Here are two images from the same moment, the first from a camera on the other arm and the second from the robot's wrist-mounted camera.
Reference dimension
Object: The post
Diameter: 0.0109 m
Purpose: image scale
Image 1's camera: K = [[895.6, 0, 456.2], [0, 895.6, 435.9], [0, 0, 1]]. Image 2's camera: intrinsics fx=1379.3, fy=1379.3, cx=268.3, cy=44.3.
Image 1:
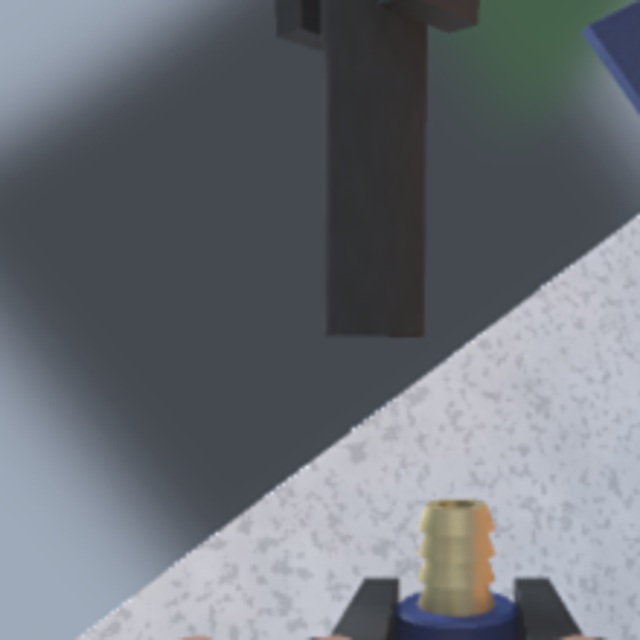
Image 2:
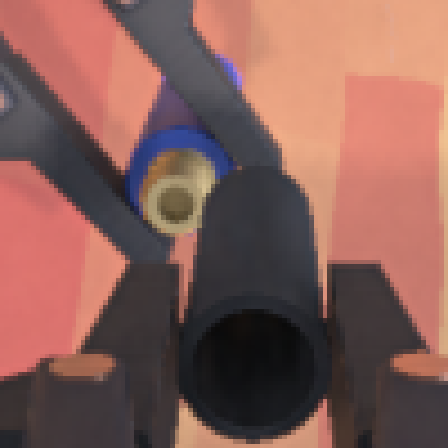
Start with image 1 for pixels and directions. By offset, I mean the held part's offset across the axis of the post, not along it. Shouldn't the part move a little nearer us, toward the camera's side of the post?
Yes

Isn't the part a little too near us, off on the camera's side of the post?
No

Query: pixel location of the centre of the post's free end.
(456, 504)

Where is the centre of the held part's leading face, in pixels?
(374, 336)

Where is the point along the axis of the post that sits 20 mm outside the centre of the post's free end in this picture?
(456, 359)

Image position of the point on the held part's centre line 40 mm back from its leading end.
(375, 37)

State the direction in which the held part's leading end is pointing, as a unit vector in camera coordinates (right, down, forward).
[-0.01, 0.99, 0.12]

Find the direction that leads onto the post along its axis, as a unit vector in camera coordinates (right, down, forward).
[0.00, 0.99, 0.12]

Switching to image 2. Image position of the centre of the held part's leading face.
(256, 218)

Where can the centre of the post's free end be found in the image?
(175, 204)

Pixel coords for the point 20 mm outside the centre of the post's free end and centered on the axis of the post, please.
(167, 243)

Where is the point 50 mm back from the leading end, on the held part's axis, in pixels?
(253, 366)

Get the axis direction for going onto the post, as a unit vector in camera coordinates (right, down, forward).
[-0.01, -0.13, 0.99]

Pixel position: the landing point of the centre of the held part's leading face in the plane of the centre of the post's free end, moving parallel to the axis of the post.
(256, 176)

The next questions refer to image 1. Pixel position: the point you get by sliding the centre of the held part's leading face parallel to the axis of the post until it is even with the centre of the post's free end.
(376, 498)
